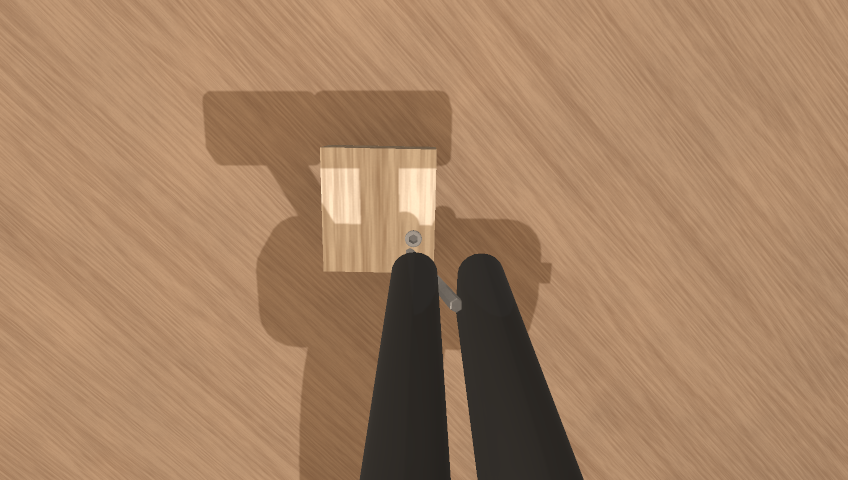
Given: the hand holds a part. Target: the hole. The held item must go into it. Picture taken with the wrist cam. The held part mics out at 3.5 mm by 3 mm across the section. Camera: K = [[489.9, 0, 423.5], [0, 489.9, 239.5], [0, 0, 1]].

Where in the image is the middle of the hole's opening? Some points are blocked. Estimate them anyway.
(413, 239)
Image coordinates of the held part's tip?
(409, 252)
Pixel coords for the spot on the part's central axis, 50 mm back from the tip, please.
(436, 282)
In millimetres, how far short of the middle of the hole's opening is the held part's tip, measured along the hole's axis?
Can't tell exactly from nearly end-on: about 12 to 33 mm. A look from the side would settle it.
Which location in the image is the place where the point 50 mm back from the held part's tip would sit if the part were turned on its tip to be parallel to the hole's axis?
(405, 299)
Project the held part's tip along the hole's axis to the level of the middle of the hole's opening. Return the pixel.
(410, 241)
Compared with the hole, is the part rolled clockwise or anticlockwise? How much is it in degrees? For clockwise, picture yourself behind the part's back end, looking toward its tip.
Hard to tell from this view: probably between 20° clockwise and 9° anticlockwise. A closer look or another angle would help.
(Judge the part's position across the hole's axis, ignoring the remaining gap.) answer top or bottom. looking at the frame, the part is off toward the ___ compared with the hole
bottom
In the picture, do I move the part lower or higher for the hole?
Move it higher in the picture.
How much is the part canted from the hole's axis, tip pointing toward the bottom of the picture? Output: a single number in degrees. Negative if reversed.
5
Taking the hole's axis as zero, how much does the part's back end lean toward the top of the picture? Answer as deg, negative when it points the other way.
5
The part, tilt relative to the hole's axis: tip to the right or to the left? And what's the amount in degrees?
Left, 10°
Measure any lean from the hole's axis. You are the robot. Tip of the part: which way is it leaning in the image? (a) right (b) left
b
